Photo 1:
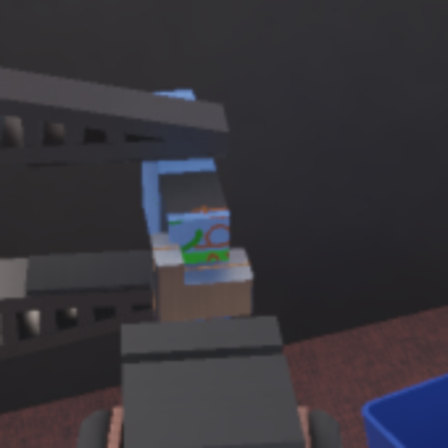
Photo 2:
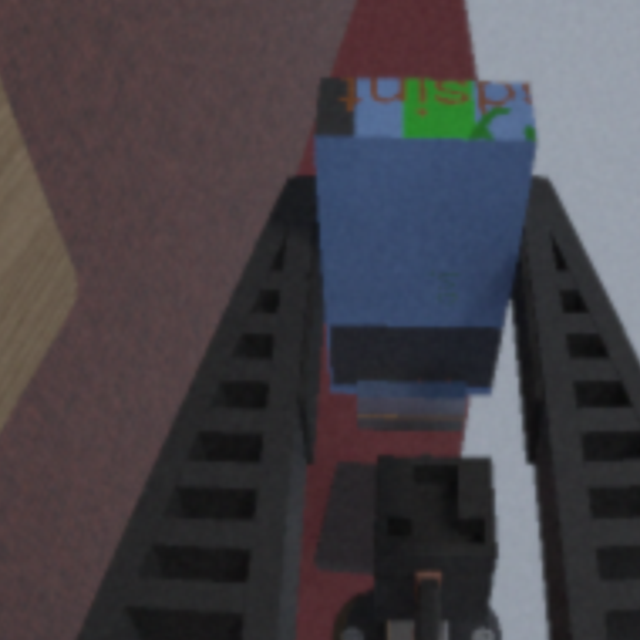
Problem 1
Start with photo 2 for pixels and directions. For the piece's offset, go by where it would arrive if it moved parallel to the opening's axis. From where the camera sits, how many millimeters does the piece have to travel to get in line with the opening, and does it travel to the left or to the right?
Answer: 4.7 mm, to the right

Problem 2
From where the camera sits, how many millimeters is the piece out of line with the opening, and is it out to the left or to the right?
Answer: 4.7 mm, to the left

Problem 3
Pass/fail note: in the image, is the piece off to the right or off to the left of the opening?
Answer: Off to the left

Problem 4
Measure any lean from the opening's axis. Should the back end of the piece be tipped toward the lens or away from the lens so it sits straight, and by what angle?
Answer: Away from the lens, 3°

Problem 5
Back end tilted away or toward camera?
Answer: toward

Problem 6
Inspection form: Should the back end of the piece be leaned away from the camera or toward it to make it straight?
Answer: The back end should be leaned 3° away from the camera.

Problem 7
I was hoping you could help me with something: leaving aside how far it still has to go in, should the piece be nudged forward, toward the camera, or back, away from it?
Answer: forward

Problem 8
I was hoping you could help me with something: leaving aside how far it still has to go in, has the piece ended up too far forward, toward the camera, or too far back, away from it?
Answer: back
